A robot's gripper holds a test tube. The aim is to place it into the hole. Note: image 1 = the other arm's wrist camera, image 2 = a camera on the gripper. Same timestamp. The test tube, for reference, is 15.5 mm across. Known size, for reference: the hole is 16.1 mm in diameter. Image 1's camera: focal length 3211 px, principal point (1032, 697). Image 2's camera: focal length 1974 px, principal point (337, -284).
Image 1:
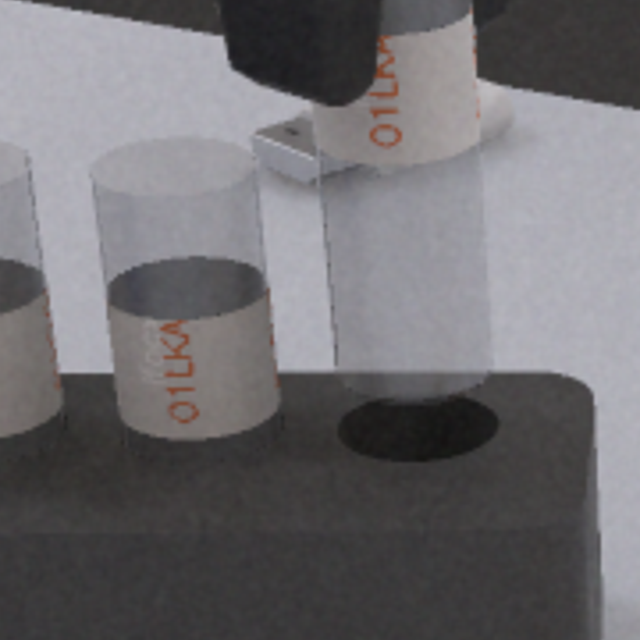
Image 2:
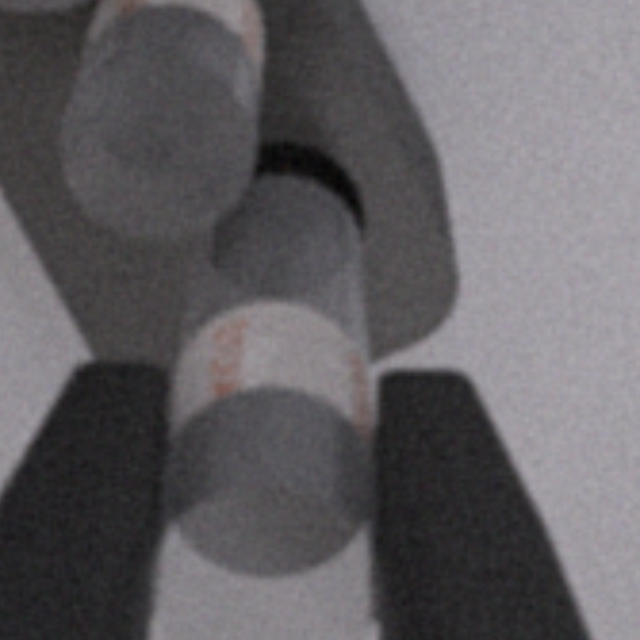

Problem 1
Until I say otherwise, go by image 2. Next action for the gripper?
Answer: It's lined up and straight, so guide it straight in.
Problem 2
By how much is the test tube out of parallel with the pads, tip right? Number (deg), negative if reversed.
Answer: 0
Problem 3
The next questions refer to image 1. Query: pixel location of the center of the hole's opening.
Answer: (418, 426)
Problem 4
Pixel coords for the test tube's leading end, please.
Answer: (415, 375)
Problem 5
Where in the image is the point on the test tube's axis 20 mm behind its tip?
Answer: (401, 185)
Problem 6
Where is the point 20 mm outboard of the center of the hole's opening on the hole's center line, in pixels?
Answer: (404, 240)
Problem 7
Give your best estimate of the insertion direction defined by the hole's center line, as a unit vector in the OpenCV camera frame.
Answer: [-0.03, 0.86, 0.51]
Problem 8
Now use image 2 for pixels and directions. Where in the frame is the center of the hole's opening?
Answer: (280, 220)
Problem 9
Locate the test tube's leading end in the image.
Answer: (278, 250)
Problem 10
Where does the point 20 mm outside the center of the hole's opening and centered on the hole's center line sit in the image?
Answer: (277, 323)
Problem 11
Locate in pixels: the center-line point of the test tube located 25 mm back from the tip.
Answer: (272, 392)
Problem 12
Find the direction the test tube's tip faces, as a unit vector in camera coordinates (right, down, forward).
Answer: [-0.01, -0.19, 0.98]
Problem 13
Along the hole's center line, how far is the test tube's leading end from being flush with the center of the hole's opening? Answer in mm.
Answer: 5.8 mm
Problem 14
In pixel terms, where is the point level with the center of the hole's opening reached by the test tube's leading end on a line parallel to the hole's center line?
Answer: (278, 222)
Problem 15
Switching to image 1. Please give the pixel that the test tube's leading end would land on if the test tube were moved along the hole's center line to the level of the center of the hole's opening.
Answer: (419, 427)
